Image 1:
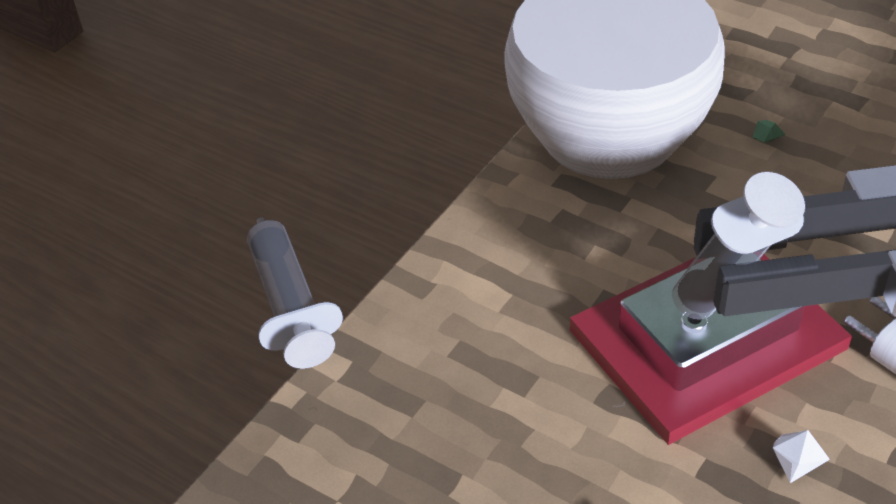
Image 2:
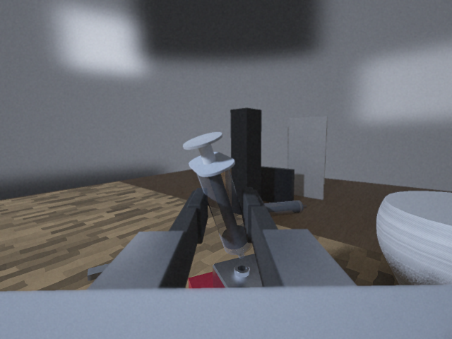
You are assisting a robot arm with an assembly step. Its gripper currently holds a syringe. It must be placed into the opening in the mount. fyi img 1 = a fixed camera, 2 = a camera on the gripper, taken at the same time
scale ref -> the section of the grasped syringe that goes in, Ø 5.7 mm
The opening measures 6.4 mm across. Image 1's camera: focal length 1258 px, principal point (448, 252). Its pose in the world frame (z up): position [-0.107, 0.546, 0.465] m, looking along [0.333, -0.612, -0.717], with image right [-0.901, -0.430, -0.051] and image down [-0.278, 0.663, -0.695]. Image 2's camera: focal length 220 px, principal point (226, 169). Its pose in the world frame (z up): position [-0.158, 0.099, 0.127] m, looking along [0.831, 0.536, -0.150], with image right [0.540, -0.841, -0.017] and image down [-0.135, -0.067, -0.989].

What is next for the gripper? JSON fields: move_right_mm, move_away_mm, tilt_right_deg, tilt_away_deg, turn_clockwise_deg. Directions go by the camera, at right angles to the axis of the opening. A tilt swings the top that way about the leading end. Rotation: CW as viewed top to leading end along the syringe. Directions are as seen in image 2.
{"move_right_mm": 0.2, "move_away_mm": -5.2, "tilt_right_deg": 14, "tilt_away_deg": 15, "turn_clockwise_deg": 0}
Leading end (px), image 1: (684, 310)
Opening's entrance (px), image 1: (694, 318)
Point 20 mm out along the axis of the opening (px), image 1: (698, 289)
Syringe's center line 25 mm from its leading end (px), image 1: (705, 284)
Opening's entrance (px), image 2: (242, 268)
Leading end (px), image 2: (241, 256)
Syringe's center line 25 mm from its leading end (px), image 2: (232, 230)
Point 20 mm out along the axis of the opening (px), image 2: (241, 242)
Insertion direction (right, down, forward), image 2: [0.02, 0.99, 0.15]
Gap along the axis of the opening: 6 mm
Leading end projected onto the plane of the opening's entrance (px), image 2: (241, 264)
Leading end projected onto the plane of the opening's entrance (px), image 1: (683, 320)
